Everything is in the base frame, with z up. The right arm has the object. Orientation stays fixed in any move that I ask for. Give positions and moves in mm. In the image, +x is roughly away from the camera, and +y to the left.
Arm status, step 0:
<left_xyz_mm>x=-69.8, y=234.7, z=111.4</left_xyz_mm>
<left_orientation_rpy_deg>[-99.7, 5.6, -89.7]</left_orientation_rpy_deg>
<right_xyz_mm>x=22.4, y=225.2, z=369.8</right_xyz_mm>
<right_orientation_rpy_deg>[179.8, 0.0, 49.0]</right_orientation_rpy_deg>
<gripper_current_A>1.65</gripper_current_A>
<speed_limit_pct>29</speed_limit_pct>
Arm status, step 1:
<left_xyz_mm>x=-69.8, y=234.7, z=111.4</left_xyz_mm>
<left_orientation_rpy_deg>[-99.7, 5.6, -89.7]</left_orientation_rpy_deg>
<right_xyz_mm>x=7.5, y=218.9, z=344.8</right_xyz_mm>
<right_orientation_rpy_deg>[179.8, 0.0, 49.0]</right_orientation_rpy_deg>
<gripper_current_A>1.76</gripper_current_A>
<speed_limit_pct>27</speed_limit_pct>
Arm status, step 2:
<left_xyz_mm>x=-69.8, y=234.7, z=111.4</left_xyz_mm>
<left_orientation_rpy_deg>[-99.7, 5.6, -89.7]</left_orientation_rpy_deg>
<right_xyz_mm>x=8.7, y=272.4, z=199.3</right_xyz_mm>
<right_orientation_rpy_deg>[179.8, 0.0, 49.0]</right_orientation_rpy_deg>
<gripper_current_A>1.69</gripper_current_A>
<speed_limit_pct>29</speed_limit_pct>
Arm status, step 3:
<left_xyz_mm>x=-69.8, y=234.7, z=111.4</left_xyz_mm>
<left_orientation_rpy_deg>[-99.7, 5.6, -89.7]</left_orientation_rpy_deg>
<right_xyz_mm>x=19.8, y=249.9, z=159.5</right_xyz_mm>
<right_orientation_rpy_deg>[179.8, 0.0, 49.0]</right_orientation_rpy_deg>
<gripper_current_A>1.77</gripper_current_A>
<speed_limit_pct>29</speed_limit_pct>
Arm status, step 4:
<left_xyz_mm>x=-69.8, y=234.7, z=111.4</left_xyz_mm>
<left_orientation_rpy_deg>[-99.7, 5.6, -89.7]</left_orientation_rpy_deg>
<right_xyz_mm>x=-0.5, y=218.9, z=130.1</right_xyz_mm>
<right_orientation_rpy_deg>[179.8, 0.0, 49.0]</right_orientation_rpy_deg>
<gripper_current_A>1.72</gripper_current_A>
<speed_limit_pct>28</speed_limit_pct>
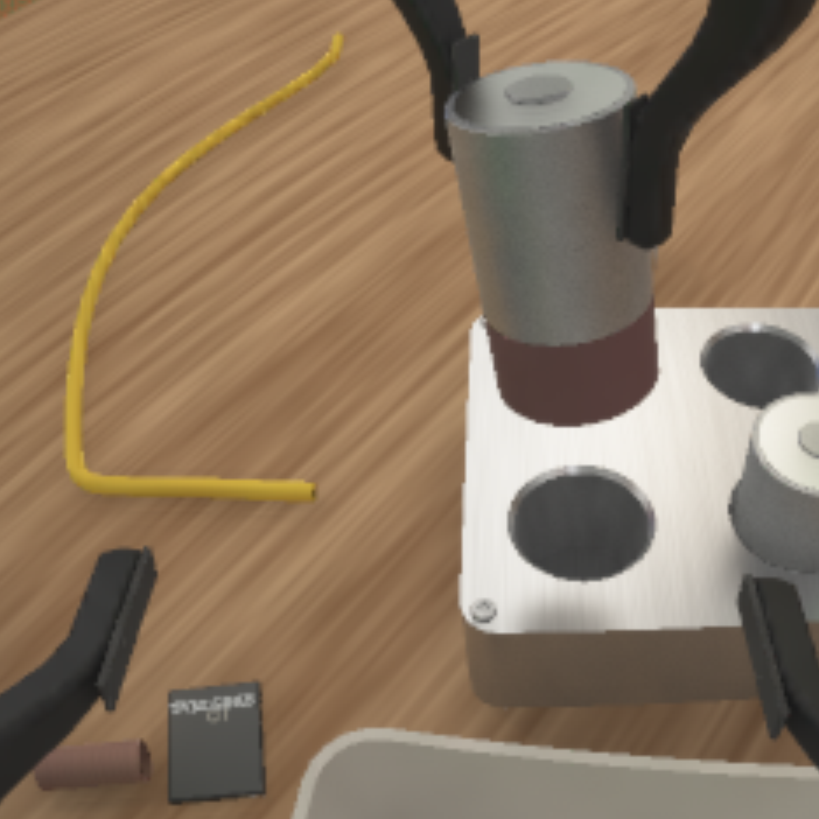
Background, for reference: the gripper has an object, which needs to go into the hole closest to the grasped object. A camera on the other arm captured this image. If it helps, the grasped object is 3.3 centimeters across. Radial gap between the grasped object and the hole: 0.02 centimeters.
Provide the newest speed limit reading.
28%
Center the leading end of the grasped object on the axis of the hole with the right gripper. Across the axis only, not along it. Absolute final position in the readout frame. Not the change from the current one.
x=3.9, y=216.4, z=130.1
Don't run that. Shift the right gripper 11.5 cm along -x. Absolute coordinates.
x=-115.5, y=218.9, z=130.1
